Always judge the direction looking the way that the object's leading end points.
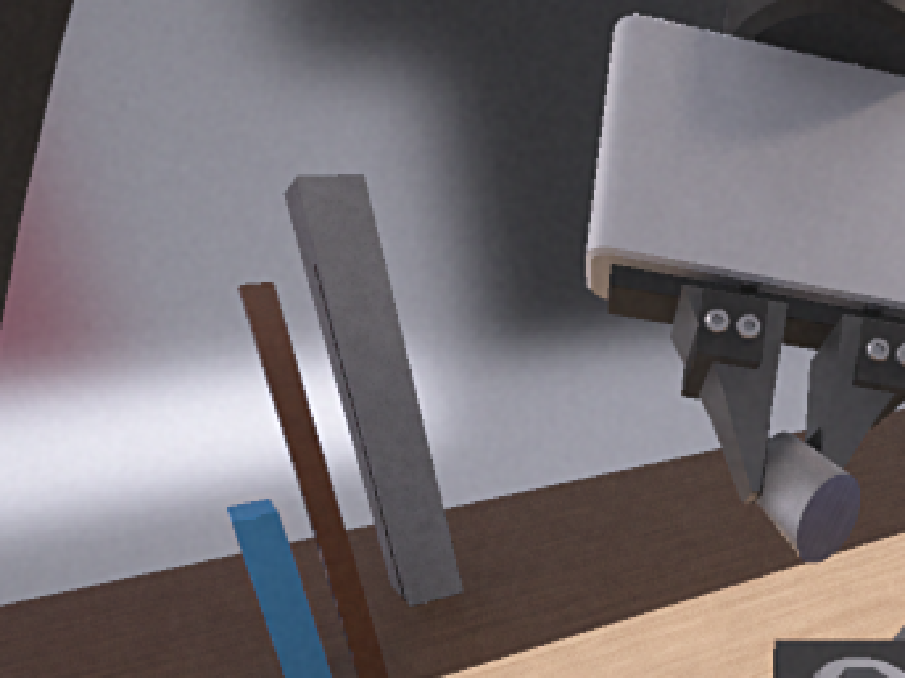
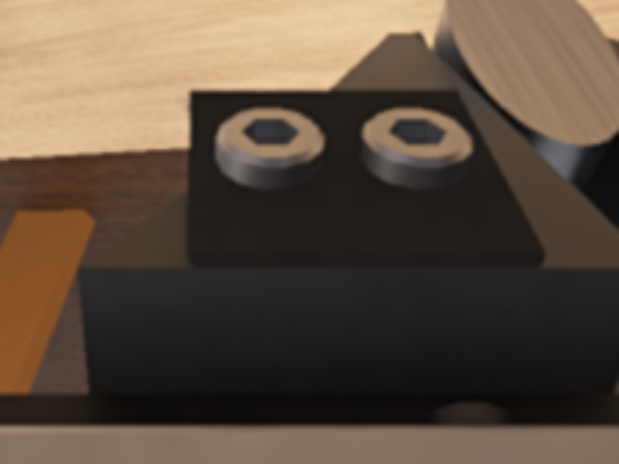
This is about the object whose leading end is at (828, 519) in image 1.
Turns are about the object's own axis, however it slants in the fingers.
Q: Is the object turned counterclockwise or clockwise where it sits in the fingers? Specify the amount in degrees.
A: Counterclockwise, 14.1°
